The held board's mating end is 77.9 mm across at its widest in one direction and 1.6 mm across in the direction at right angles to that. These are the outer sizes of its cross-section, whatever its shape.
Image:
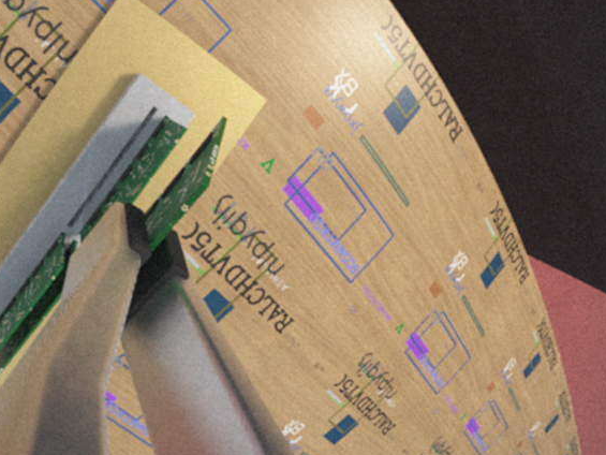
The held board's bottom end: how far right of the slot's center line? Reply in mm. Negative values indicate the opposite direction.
6.4

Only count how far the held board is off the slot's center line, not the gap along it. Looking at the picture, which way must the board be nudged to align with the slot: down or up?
Down

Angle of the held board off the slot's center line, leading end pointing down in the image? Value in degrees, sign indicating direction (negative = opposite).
-11

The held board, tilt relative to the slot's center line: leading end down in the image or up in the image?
Up

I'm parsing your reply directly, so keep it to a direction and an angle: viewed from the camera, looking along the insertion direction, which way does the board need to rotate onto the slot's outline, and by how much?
clockwise 2°

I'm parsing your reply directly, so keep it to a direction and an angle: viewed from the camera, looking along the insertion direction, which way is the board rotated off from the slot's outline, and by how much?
counterclockwise 2°
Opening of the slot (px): (111, 168)
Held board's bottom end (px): (154, 205)
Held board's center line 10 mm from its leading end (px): (147, 218)
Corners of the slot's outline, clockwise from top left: (153, 106), (157, 110), (71, 227), (67, 224)

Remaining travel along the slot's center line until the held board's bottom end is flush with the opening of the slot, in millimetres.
Can't tell exactly when looking along the axis: probably 79 to 106 mm. A look from the side would settle it.
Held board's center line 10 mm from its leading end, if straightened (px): (159, 213)
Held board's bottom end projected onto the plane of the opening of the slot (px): (123, 154)
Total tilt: 24°
